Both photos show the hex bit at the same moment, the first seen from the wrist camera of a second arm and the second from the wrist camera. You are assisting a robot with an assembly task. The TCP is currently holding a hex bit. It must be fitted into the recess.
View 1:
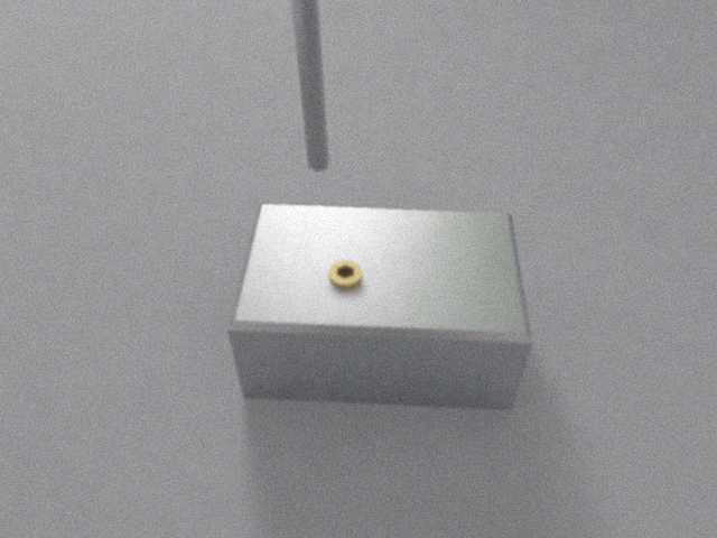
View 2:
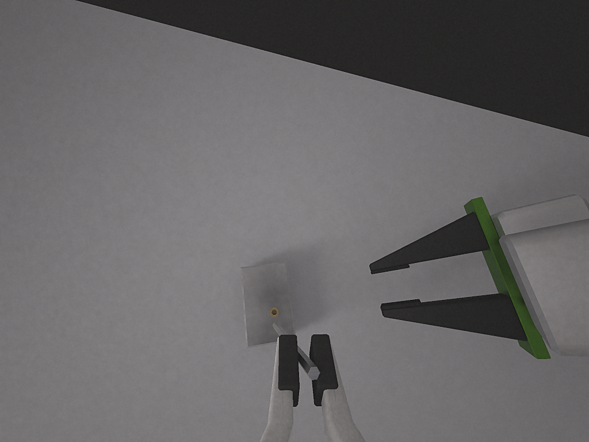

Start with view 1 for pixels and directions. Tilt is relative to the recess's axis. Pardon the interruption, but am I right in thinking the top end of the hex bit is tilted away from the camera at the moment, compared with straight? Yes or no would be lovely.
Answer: No
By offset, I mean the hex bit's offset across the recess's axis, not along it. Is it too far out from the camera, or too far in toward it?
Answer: Too far out from the camera, 1 mm.
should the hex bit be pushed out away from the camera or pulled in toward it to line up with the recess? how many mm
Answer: pulled in toward the camera, 1 mm
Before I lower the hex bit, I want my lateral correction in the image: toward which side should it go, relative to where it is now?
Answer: The right.
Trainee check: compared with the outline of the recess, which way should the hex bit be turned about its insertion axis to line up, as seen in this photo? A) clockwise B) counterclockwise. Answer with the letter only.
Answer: B
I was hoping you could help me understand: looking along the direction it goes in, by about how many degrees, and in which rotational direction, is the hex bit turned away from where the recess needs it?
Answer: 7.4° clockwise
